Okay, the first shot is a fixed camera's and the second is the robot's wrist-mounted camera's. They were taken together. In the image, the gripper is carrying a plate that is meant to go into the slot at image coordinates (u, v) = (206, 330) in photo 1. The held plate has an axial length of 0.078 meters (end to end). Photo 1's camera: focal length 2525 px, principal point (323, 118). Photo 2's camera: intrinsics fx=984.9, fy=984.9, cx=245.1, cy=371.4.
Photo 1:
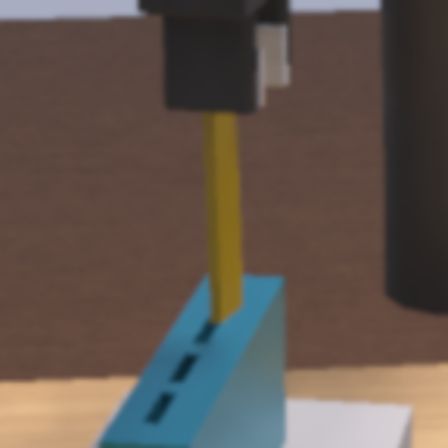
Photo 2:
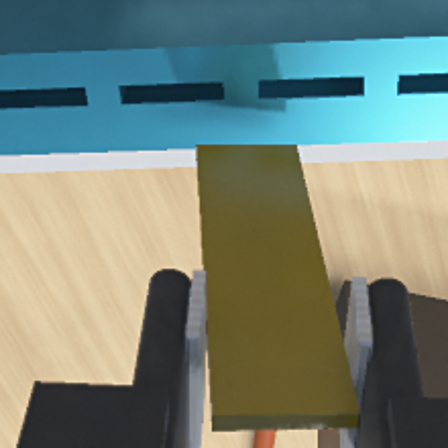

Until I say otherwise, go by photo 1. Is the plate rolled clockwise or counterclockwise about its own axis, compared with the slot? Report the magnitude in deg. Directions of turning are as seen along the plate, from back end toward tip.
5° clockwise
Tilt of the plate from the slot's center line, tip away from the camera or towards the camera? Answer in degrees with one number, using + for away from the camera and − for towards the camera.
-6
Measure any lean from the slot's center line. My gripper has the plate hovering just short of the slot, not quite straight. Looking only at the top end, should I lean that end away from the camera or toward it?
Toward the camera.
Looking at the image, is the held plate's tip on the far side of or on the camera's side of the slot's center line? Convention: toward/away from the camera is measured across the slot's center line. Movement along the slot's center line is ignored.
Camera's side
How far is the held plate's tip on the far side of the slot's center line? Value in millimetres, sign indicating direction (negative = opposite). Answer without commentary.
-14
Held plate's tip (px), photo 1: (227, 315)
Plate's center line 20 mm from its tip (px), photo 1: (224, 237)
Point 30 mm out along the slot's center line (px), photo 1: (205, 219)
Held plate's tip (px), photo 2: (246, 151)
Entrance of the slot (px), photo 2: (310, 88)
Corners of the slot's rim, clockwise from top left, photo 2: (257, 81), (363, 77), (363, 95), (258, 99)
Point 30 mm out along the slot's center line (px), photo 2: (314, 167)
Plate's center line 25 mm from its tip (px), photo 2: (255, 216)
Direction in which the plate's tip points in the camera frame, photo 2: [-0.07, -0.63, 0.77]
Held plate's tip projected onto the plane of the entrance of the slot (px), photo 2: (247, 128)
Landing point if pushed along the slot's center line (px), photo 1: (227, 349)
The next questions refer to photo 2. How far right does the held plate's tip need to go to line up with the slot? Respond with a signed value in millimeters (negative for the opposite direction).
12
